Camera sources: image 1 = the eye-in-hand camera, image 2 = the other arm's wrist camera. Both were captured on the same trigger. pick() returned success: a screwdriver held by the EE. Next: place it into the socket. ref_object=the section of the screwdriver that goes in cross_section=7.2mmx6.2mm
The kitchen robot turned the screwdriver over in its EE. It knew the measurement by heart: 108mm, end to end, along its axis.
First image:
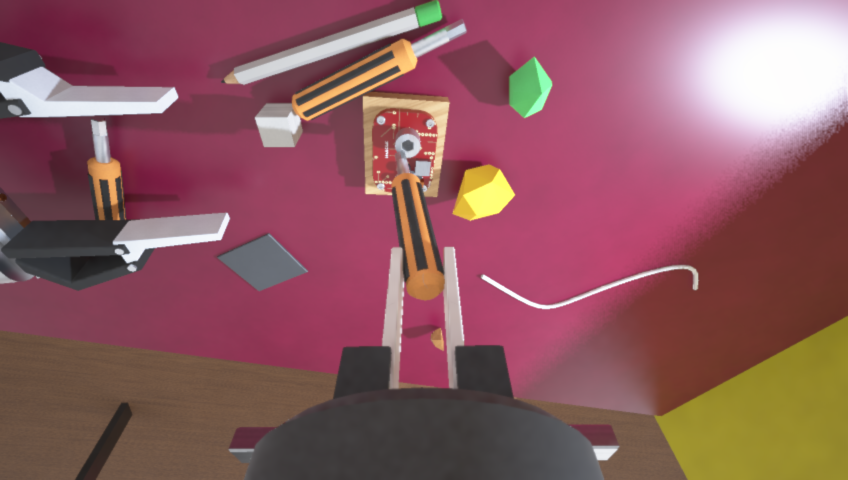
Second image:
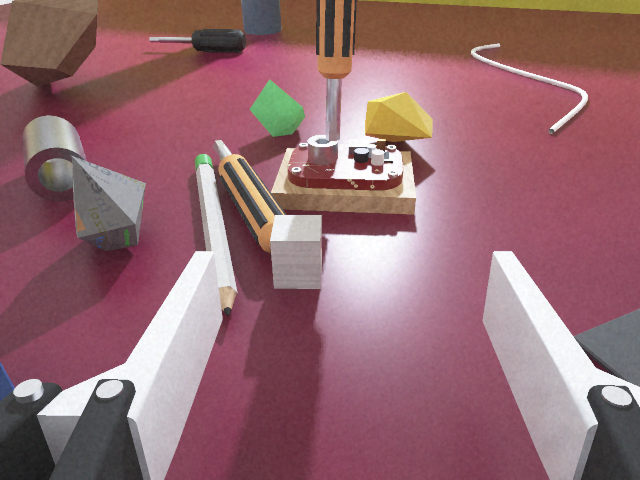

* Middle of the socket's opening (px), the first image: [407, 146]
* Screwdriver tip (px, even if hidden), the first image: [400, 155]
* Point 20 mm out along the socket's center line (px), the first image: [408, 162]
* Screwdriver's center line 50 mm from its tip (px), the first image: [409, 203]
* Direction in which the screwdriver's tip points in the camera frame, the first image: [-0.15, -0.67, 0.73]
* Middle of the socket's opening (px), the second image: [322, 140]
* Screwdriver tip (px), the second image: [332, 139]
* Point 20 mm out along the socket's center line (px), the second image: [322, 101]
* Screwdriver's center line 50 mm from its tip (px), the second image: [335, 30]
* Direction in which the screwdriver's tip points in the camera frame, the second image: [-0.02, 0.88, 0.47]
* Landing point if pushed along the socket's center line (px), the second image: [332, 144]
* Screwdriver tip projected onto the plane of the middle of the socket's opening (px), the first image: [400, 153]
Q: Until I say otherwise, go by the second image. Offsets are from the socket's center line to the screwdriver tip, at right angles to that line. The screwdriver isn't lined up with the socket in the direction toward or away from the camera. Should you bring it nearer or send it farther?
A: Farther
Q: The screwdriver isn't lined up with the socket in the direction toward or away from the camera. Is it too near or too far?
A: Too near
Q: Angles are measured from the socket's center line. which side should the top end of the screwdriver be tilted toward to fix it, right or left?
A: left
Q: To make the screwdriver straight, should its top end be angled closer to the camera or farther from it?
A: It should be angled closer to the camera.
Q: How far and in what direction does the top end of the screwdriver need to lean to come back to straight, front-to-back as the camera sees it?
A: 6° toward the camera
